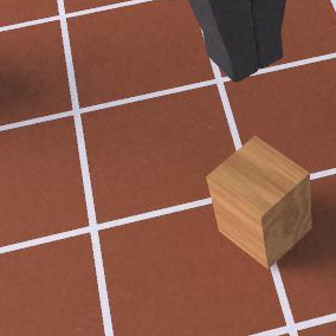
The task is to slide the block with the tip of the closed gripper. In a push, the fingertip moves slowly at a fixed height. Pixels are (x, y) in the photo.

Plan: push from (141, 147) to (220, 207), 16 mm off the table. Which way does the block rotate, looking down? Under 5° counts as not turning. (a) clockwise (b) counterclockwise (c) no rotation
b
